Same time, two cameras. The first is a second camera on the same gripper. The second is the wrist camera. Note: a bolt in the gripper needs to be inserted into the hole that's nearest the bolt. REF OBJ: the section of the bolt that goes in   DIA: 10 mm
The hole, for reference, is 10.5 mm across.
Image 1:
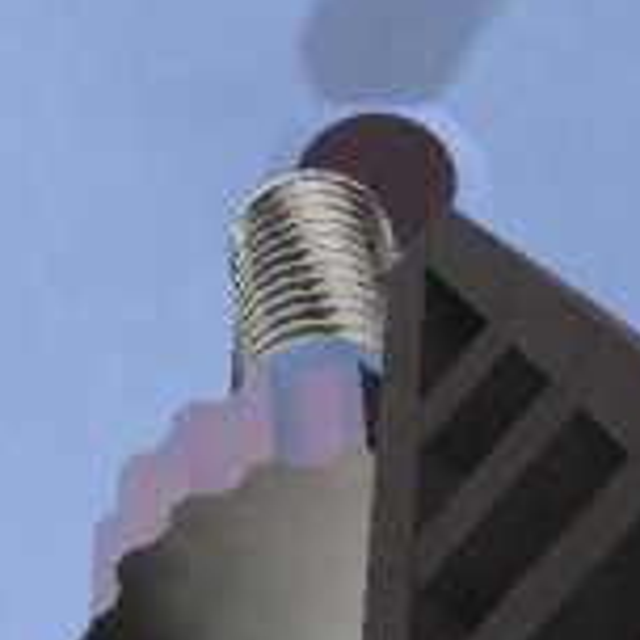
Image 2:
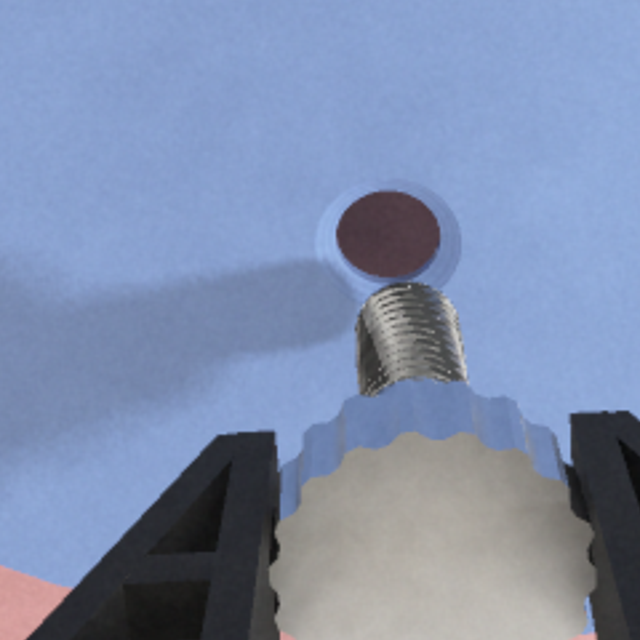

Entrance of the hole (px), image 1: [376, 197]
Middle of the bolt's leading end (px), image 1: [310, 238]
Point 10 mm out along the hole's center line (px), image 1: [382, 270]
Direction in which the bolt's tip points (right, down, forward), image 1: [0.01, -0.34, 0.94]
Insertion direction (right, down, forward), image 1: [0.05, -0.28, 0.96]
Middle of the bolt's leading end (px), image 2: [407, 325]
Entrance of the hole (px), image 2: [388, 244]
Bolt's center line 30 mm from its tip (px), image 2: [425, 503]
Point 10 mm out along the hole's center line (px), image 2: [389, 295]
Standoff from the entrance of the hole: 8.5 mm
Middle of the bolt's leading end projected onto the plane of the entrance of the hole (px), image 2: [405, 281]
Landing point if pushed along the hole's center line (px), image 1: [309, 178]
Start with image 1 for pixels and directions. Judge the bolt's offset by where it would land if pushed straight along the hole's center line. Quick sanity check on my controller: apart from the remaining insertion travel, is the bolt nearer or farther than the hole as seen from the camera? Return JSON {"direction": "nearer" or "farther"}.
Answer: {"direction": "nearer"}
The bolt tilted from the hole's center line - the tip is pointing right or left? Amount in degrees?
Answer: Left, 1.6°
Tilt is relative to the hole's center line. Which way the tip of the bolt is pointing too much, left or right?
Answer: It points too much to the left.
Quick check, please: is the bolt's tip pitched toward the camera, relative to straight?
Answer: Yes
